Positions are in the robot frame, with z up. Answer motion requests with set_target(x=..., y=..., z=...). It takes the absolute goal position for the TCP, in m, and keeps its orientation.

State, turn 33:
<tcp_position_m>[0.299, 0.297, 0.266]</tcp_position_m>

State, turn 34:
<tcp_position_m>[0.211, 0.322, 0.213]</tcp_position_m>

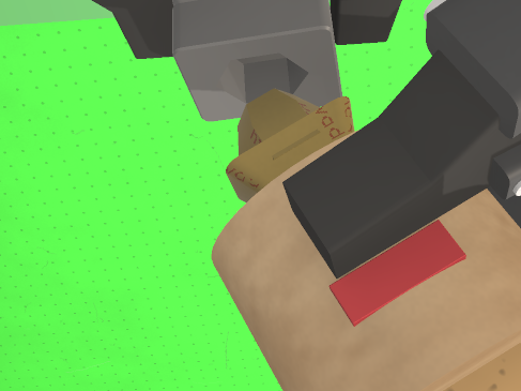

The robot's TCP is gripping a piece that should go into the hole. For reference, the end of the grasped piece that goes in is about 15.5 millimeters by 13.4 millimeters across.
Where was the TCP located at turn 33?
[0.299, 0.297, 0.266]

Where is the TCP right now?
[0.211, 0.322, 0.213]
